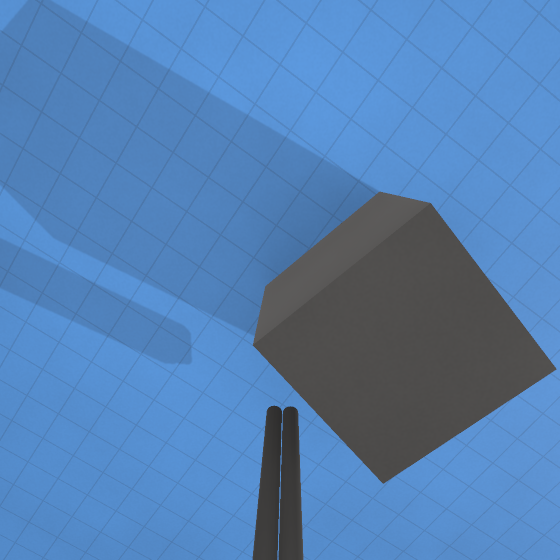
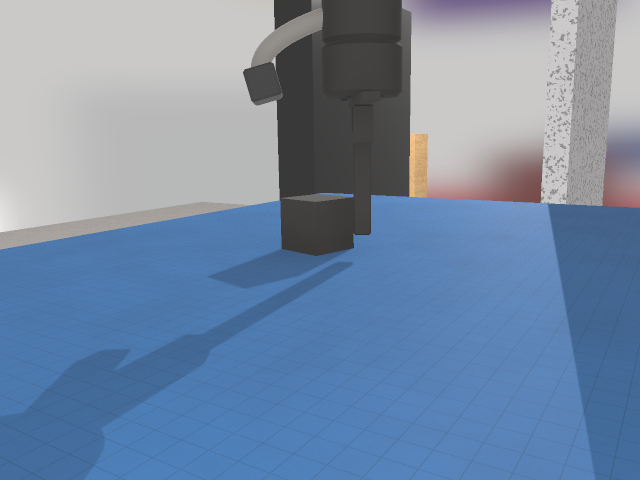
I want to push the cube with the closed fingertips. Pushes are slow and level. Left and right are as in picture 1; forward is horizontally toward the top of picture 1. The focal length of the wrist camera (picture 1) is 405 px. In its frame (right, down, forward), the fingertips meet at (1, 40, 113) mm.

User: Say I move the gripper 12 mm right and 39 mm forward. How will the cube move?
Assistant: It slides, and turns clockwise by about 35° (seen from above).

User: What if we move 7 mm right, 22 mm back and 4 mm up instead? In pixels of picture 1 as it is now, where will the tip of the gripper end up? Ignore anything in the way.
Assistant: (305, 503)

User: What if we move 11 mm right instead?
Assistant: (322, 425)

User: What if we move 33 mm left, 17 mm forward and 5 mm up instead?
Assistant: (152, 377)

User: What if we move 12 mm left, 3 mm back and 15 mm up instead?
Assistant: (232, 470)

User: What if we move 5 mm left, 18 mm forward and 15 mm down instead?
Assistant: (266, 342)

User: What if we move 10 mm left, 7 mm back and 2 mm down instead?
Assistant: (247, 440)
